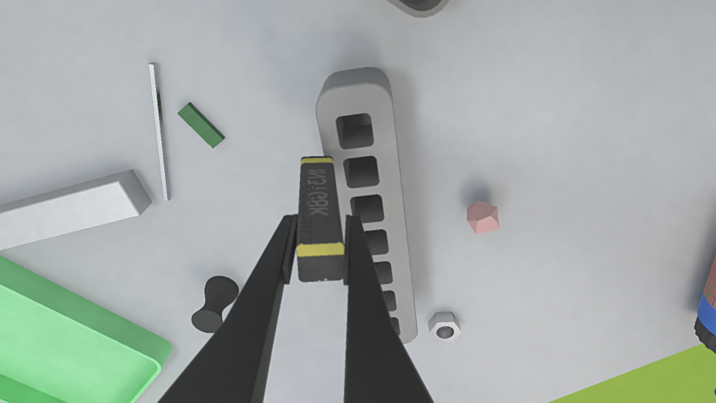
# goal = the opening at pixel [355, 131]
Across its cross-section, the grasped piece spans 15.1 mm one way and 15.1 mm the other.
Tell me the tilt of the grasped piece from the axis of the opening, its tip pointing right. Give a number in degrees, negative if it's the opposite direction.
-7.0
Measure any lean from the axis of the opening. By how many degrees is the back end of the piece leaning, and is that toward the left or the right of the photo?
7.0°, toward the right.
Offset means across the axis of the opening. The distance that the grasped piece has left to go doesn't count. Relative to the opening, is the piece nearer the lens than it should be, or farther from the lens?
Farther
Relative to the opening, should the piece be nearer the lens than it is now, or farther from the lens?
Nearer
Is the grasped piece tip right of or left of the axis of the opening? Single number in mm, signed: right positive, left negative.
-14
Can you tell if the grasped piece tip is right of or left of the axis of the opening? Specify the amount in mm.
Left, 14 mm
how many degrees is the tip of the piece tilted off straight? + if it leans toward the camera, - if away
-2.9°
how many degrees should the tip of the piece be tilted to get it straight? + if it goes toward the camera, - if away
+2.9°
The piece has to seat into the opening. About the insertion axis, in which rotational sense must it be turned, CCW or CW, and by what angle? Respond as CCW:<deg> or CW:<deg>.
CCW:9.1
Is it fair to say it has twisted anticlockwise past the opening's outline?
No
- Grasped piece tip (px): (317, 170)
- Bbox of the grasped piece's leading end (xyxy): [300, 155, 333, 185]
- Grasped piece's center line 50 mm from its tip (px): (319, 225)
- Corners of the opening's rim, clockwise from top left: (334, 116), (370, 112), (374, 145), (340, 150)
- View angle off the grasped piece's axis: 23.9°
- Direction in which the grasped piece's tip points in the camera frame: [-0.10, -0.47, 0.88]
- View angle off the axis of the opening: 20.3°
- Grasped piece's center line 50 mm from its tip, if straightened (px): (302, 228)
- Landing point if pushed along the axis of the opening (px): (319, 163)
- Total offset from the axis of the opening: 24 mm
